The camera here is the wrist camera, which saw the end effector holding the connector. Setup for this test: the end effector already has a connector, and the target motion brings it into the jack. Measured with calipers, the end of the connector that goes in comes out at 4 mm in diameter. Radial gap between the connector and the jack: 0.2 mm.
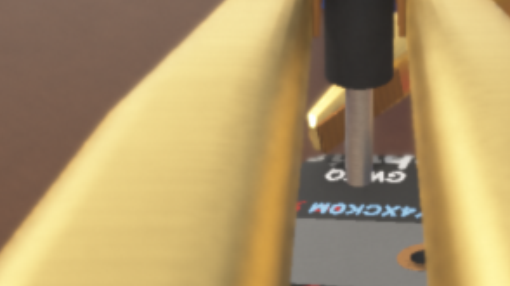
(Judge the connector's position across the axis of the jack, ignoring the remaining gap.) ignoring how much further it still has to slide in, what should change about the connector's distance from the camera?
make it closer

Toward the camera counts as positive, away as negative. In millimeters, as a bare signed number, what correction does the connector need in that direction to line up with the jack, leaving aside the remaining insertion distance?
4.5

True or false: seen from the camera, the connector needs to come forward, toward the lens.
True

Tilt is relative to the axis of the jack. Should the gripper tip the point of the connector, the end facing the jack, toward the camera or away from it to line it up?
Toward the camera

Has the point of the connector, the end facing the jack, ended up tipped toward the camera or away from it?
Away from it

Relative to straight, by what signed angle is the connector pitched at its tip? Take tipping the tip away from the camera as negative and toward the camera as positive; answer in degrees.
-7.5°

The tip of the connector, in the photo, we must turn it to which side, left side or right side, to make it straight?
right

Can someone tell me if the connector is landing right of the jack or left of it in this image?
It's landing left of it.
